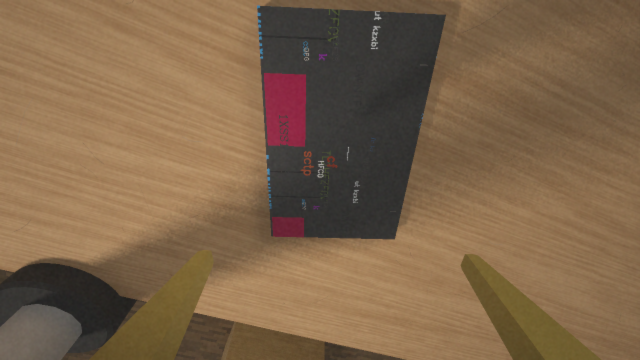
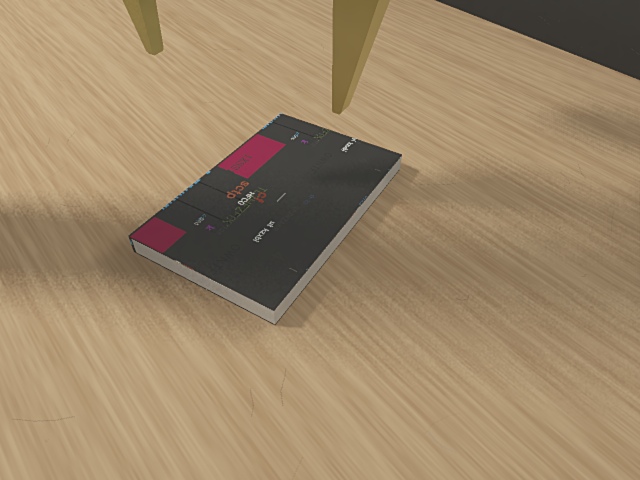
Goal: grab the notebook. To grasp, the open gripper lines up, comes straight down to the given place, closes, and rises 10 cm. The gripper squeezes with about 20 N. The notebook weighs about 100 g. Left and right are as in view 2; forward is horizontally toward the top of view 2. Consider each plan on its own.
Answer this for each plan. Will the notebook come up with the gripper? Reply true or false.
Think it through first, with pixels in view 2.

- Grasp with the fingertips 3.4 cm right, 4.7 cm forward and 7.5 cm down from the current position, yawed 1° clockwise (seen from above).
Open fingertips: (256, 135) and (388, 186)
Their height above the table: 0.6 cm
Way in: clear.
The fingers overlap it by 0.6 cm from their tips.
Width at the pads: 8.4 cm
Once gripped, the pads press on it head-on.
Weight: about 100 g
Center of mass: (278, 199), 4.3 cm horizontally from the middle of where it's gripped
The pads can hold that.
Answer: true

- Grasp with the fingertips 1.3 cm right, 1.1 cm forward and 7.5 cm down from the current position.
Open fingertips: (212, 170) and (354, 227)
Their height above the table: 0.6 cm
Way in: clear.
The fingers overlap it by 0.5 cm from their tips.
Width at the pads: 8.5 cm
Once gripped, the pads press on it head-on.
Weight: about 100 g
Center of mass: (278, 199), 0.2 cm horizontally from the middle of where it's gripped
The pads can hold that.
Answer: true

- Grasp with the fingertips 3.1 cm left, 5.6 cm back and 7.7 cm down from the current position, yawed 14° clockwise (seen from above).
Open fingertips: (122, 244) and (240, 359)
Their height above the table: 0.4 cm
Way in: clear.
The fingers overlap it by 0.8 cm from their tips.
They only catch its edge, so the first finger pushes it aside.
Answer: false

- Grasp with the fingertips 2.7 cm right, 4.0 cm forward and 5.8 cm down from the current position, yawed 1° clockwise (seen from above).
Open fingertips: (240, 118) and (379, 169)
Their height above the table: 2.3 cm
Way in: clear.
Between the pads: nothing. They close 1.1 cm short of it.
Answer: false

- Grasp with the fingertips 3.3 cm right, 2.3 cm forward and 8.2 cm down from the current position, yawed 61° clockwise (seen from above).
Open fingertips: (314, 251) and (319, 147)
Their height above the table: -0.1 cm
Way in: a finger hits the notebook at (320, 235).
Answer: false

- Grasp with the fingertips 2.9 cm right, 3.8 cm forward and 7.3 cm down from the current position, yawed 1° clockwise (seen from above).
Open fingertips: (245, 141) and (381, 192)
Their height above the table: 0.8 cm
Way in: clear.
The fingers overlap it by 0.4 cm from their tips.
Width at the pads: 8.4 cm
Once gripped, the pads press on it head-on.
Weight: about 100 g
Center of mass: (278, 199), 3.2 cm horizontally from the middle of where it's gripped
The pads can hold that.
Answer: true
